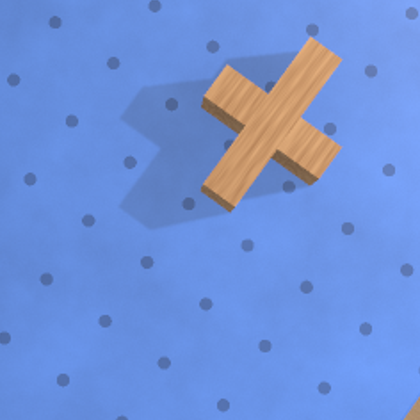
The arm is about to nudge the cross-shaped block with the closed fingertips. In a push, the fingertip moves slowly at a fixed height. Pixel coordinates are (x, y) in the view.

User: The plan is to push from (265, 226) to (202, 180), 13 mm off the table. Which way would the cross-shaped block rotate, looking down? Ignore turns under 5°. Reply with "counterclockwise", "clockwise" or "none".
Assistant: clockwise
